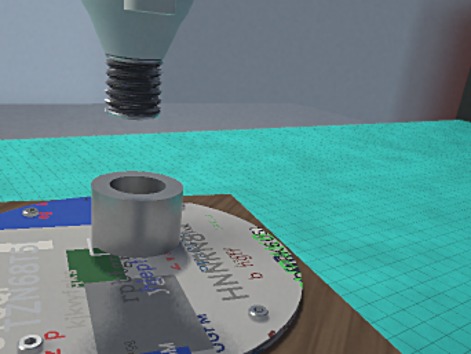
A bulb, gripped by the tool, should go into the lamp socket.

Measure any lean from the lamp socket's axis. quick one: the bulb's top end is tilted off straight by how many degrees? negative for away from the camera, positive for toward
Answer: +3°

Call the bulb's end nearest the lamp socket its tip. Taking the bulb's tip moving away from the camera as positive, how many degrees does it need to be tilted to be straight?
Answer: -3°

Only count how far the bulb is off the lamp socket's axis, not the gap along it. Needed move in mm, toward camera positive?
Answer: -3 mm

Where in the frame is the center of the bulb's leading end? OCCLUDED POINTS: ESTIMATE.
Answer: (133, 113)

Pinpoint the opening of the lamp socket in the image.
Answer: (138, 184)

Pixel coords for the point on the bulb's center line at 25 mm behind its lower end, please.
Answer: (135, 24)

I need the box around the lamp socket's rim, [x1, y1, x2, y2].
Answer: [109, 176, 165, 194]

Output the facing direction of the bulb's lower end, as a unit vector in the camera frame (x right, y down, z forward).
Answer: [-0.11, 0.90, 0.43]

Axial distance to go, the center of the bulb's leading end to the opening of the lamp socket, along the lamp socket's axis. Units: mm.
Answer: 24 mm

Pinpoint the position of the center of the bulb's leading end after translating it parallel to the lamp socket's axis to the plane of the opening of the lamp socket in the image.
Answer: (131, 187)

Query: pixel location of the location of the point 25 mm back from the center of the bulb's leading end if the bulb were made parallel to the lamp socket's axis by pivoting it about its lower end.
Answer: (135, 24)
